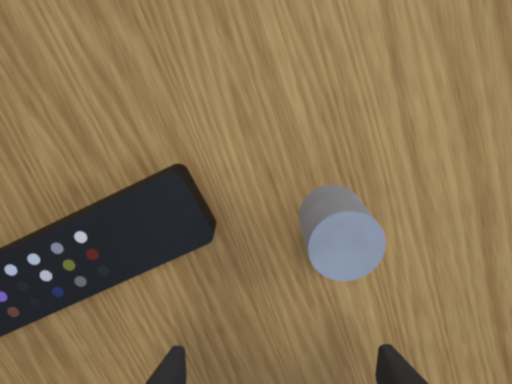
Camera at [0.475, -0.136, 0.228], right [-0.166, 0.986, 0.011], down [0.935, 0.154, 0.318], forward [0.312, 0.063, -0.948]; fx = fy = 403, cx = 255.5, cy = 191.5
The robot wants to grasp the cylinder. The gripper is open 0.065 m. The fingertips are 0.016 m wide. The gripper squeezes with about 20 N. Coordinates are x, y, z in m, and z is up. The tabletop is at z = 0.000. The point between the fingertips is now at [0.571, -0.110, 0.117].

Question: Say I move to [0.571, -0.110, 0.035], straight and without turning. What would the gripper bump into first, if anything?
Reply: The cylinder

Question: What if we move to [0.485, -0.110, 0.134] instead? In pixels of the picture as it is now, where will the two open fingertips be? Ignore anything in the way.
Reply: [215, 122] and [493, 121]

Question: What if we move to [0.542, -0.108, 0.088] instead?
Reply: [211, 250] and [379, 250]

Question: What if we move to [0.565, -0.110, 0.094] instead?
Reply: [196, 308] and [363, 307]

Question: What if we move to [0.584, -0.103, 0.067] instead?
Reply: [214, 311] and [352, 310]
